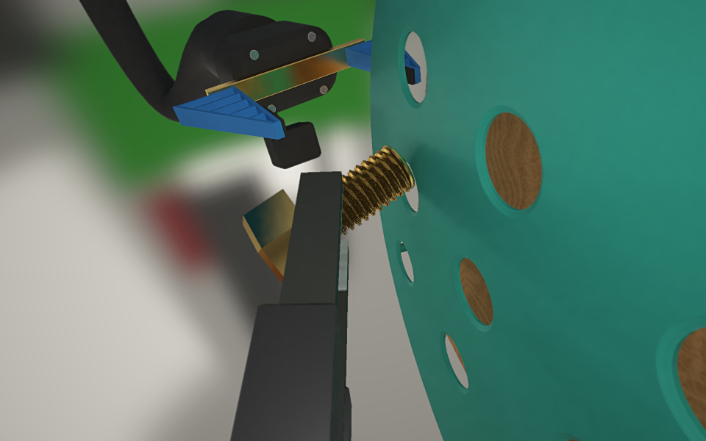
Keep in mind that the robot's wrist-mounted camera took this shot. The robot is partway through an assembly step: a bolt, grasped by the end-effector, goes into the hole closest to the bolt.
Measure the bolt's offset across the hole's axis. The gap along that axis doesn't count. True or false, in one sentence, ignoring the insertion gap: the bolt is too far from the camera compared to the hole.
False, it is not too far from the camera.
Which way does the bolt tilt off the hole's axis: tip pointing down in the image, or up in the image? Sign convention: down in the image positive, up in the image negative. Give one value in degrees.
-21
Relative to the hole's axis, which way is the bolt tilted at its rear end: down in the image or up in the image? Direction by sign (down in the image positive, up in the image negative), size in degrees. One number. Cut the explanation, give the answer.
+21
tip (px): (399, 166)
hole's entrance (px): (407, 187)
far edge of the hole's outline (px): (399, 188)
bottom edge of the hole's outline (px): (412, 212)
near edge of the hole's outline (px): (415, 186)
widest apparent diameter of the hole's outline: 52 px
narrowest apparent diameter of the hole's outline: 16 px
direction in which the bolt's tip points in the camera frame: [0.81, -0.57, 0.11]
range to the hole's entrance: 15.3 cm
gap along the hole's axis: 3.4 mm
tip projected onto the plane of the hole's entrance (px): (408, 164)
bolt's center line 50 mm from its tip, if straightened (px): (269, 196)
